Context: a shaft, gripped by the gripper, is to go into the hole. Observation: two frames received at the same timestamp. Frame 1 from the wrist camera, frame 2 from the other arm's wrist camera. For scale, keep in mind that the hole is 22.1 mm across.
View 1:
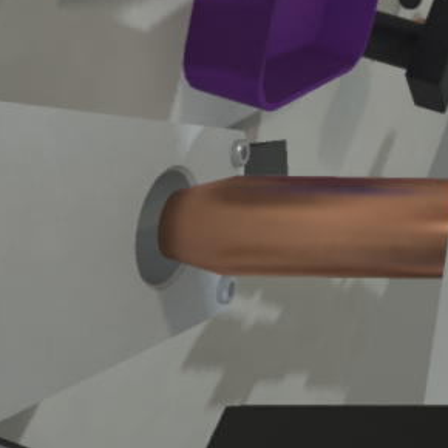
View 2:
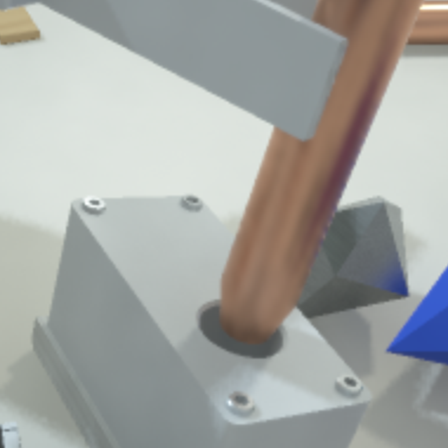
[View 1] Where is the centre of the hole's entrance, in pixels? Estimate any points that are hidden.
[171, 226]
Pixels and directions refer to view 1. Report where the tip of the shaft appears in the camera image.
[174, 223]
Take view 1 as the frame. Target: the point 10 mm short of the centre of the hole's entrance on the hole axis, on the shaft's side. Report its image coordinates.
[220, 226]
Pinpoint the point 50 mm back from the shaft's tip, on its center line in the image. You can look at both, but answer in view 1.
[422, 227]
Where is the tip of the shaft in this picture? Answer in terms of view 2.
[245, 326]
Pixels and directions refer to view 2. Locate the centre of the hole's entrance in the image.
[242, 327]
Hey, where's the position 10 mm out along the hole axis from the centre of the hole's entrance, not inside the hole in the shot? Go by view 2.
[253, 295]
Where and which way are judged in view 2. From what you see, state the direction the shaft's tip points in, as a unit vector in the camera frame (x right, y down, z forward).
[-0.29, 0.74, 0.60]
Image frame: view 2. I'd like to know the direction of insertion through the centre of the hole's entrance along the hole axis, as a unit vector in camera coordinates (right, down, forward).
[-0.27, 0.77, 0.57]
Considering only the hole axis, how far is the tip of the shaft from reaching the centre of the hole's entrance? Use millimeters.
0.5 mm
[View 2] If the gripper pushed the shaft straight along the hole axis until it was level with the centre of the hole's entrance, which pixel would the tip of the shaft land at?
[244, 328]
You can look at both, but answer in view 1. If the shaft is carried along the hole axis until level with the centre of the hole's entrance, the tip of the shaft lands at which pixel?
[172, 223]
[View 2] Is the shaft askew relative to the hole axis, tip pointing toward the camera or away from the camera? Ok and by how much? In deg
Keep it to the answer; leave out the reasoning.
Away, 2°
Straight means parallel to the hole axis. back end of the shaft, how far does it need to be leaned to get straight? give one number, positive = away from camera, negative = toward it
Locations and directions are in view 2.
+2°
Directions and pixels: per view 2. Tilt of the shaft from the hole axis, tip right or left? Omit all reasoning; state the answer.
Left
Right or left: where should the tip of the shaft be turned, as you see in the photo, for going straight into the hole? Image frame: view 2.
right
